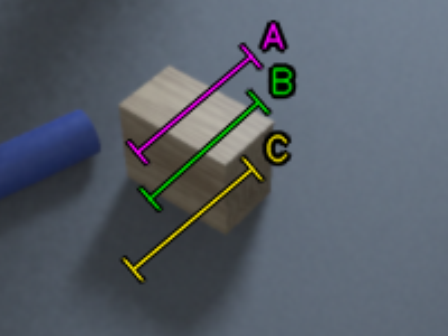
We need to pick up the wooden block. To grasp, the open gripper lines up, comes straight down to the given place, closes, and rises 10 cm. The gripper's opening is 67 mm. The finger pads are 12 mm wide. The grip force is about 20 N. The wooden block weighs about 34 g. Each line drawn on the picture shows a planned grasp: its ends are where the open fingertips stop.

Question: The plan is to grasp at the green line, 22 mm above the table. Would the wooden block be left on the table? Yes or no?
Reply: No
